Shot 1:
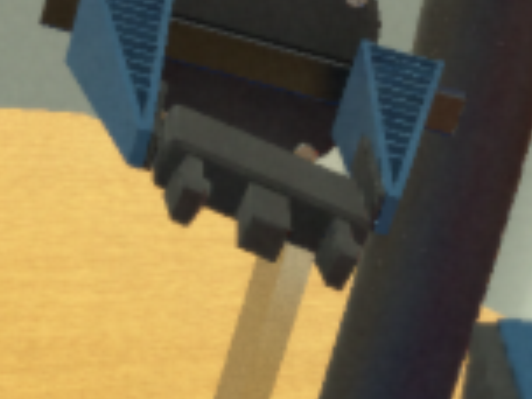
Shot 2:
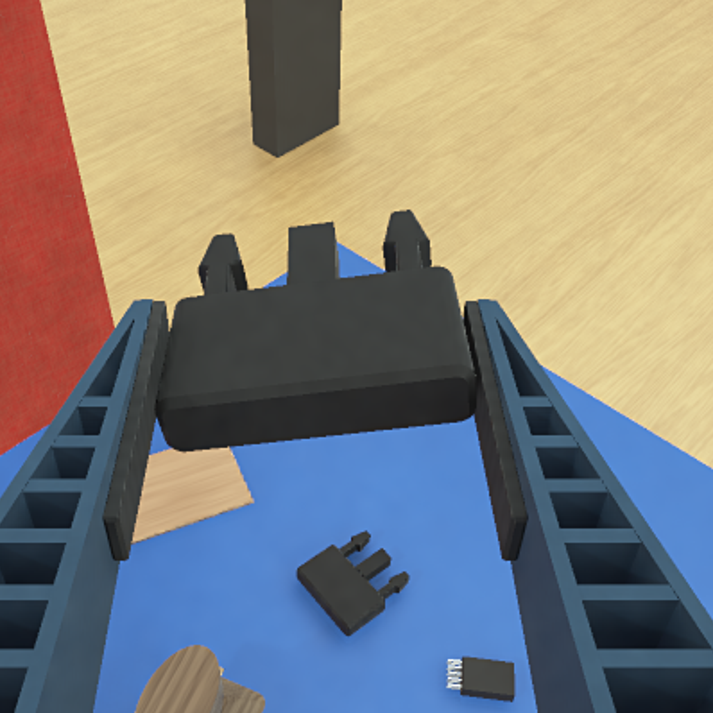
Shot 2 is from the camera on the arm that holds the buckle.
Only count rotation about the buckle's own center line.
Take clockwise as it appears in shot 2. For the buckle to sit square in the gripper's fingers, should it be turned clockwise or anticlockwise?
clockwise
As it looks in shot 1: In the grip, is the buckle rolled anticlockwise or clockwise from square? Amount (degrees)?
8° clockwise
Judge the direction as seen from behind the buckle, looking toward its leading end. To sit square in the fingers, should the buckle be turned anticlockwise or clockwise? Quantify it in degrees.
8° clockwise
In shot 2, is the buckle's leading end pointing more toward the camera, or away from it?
away
